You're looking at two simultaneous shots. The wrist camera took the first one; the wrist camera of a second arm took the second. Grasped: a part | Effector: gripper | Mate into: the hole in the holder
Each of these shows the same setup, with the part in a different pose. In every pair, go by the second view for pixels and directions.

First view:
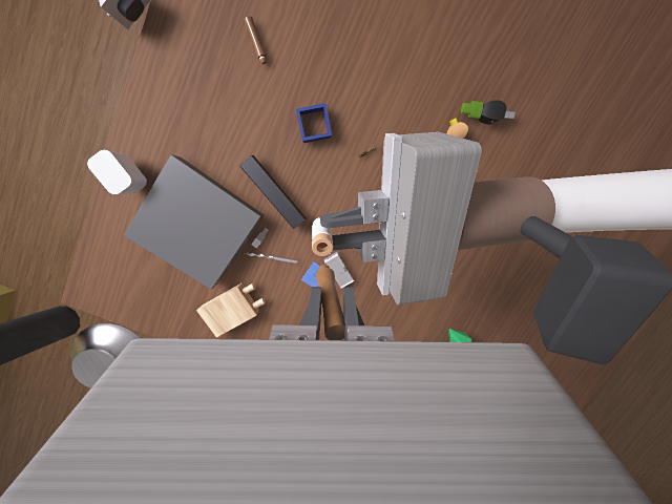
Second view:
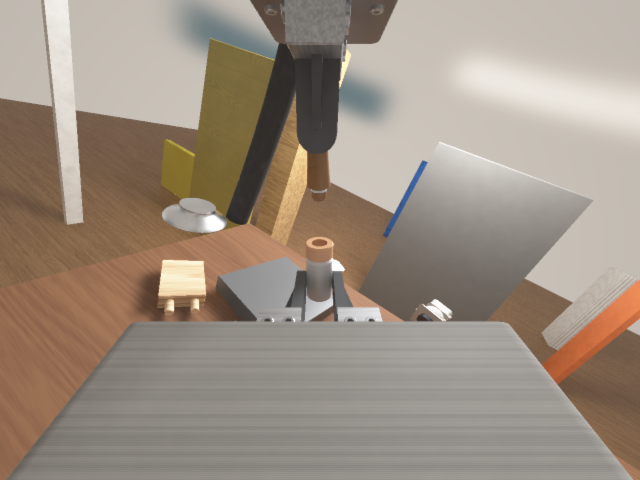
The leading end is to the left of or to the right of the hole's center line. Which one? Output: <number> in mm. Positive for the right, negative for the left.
0

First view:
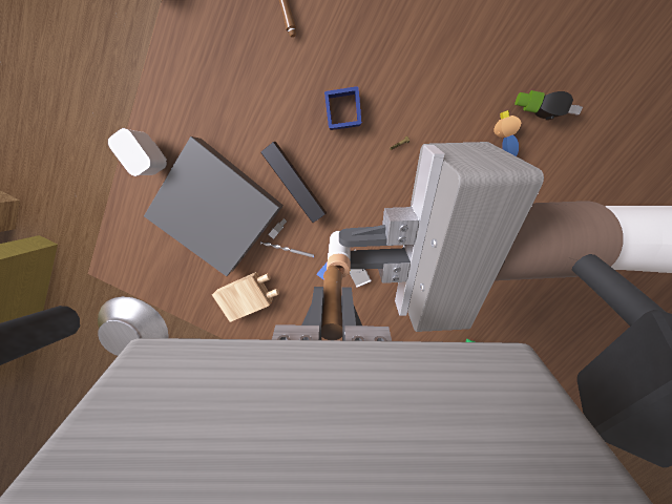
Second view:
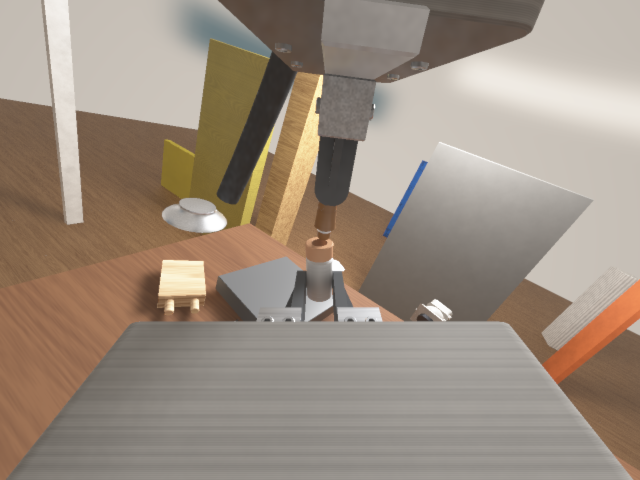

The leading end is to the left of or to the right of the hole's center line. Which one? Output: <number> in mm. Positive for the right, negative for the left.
2

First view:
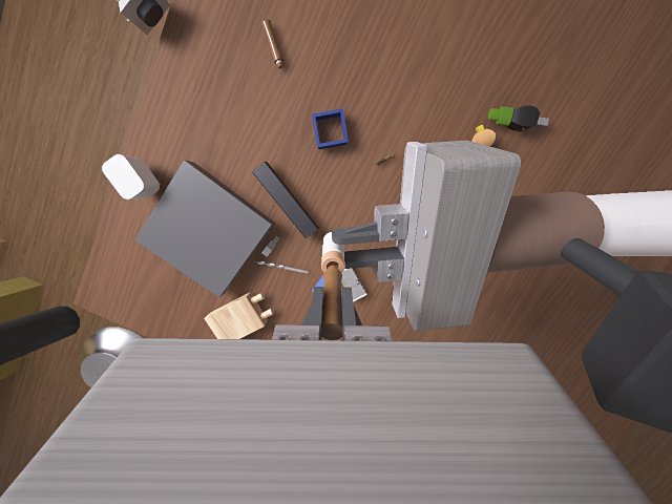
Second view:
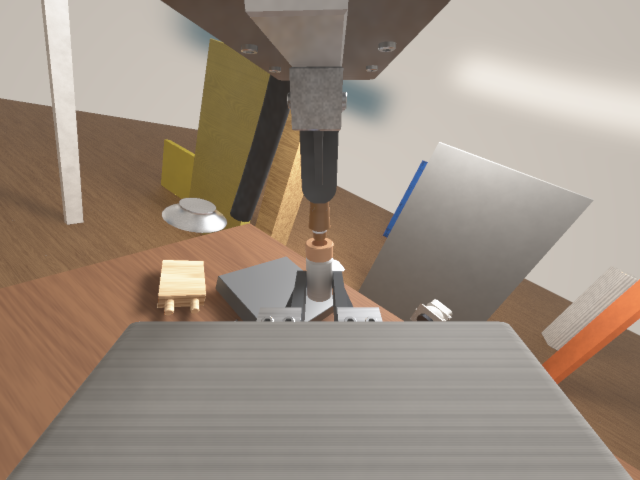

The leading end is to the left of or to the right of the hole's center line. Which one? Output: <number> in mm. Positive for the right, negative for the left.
0

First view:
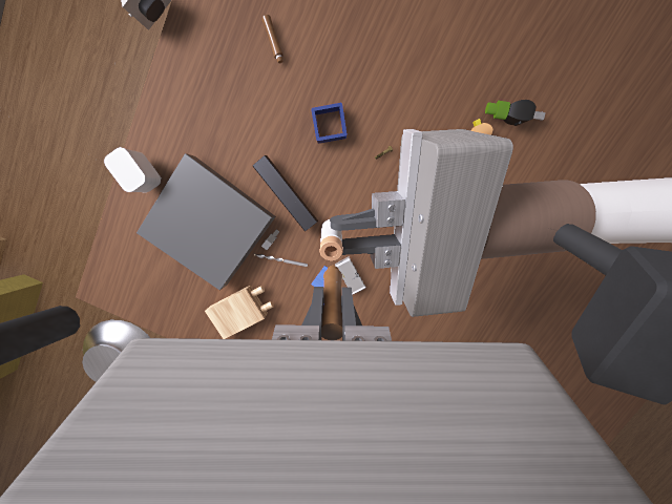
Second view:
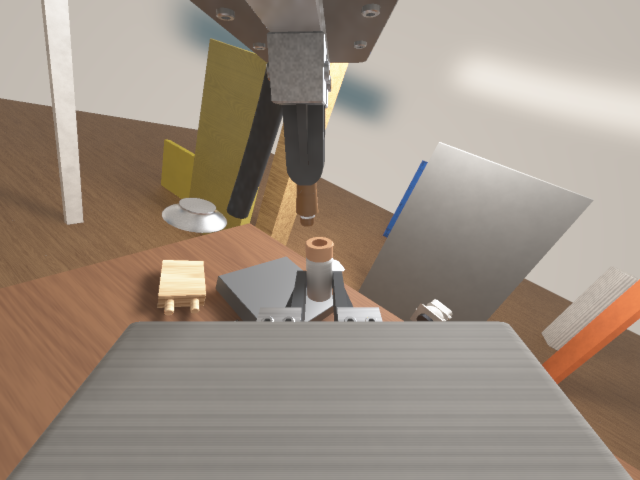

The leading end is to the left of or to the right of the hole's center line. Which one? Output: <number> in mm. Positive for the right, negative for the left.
-6

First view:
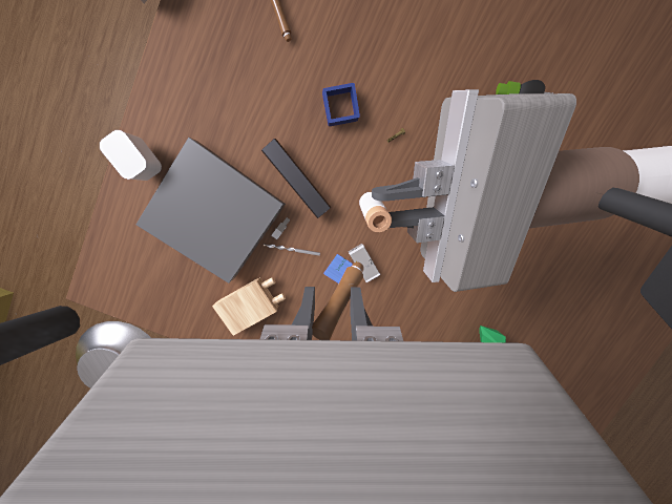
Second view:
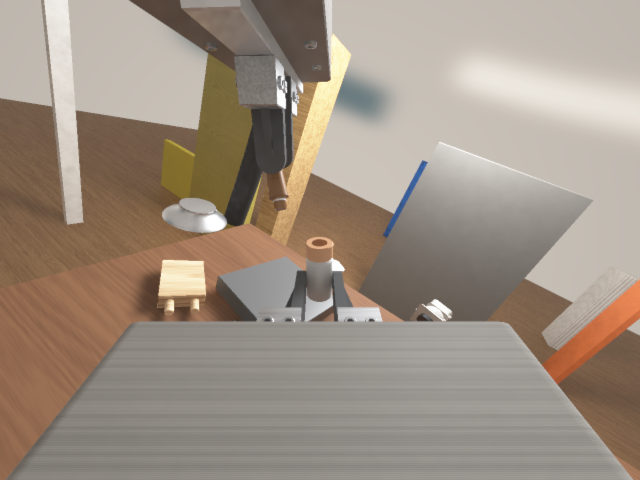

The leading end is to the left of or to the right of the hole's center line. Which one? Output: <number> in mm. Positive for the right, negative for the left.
-19

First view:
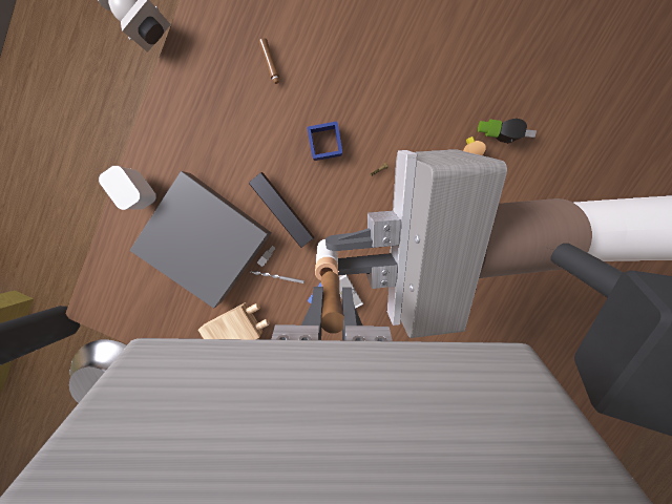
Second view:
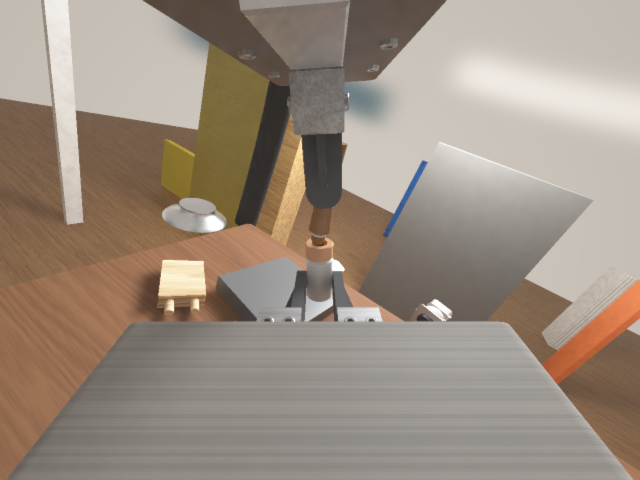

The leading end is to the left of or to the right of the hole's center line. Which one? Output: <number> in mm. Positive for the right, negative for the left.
-1
